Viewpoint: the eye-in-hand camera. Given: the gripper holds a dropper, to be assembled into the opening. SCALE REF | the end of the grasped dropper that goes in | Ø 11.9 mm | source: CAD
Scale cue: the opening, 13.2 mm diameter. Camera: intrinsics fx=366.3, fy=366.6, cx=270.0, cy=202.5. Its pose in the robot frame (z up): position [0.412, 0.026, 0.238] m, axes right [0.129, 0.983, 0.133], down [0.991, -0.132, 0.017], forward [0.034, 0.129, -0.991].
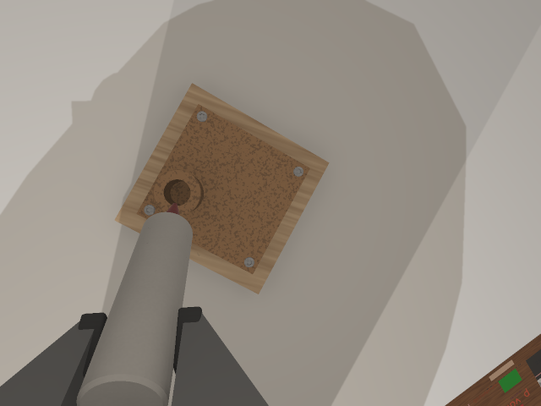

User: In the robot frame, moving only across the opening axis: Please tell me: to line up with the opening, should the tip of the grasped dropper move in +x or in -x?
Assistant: -x
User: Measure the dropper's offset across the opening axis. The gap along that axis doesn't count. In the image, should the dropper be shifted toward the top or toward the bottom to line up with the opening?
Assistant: Toward the top
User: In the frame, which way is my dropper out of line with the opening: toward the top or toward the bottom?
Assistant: bottom
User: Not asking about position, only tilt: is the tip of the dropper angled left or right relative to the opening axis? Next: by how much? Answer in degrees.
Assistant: right, 1°
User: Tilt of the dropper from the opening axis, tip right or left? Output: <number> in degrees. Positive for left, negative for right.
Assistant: -1
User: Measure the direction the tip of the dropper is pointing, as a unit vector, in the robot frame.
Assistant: [-0.44, 0.07, -0.90]
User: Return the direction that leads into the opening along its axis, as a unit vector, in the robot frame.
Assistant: [0.00, 0.00, -1.00]
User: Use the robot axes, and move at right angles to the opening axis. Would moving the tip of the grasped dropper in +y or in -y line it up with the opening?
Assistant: +y
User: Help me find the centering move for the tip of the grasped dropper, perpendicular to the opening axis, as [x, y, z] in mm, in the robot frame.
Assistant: [-6.0, 0.9, 0.0]
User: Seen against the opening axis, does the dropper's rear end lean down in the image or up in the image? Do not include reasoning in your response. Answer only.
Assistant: down
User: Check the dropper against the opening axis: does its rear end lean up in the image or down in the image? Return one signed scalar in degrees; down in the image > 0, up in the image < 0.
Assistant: 26
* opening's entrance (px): (177, 192)
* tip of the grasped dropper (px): (175, 205)
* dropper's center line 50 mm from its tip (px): (158, 270)
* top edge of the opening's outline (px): (177, 179)
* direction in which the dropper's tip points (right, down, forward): [-0.11, -0.46, 0.88]
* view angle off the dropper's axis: 29°
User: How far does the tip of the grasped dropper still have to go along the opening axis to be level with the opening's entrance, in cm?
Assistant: Unclear from nearly end-on: roughly 0.00 to 1.40 cm. A side view would settle it.
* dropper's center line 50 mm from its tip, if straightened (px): (156, 208)
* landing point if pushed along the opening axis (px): (177, 204)
